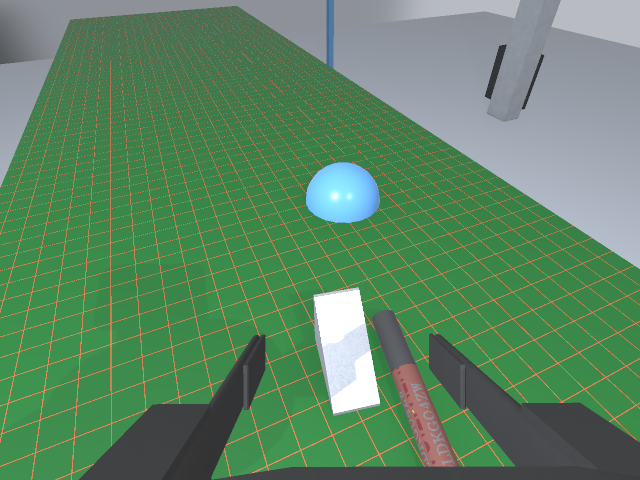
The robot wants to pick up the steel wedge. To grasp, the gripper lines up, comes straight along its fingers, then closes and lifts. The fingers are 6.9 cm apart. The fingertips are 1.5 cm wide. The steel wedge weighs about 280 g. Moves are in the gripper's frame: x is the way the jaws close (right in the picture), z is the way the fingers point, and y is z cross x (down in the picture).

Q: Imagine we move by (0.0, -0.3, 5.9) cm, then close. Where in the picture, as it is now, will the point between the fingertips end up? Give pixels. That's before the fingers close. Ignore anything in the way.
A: (340, 312)

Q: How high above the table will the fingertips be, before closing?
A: 3.8 cm

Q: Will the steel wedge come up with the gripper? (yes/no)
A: no

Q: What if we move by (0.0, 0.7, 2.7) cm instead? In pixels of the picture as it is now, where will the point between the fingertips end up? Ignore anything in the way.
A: (343, 347)

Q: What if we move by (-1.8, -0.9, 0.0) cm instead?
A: (304, 330)

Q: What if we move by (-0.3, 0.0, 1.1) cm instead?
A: (338, 343)

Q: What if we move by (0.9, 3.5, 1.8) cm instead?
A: (364, 411)

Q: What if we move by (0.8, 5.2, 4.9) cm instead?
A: (356, 415)

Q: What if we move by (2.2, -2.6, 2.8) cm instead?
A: (386, 281)

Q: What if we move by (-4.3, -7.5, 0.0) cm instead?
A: (242, 173)
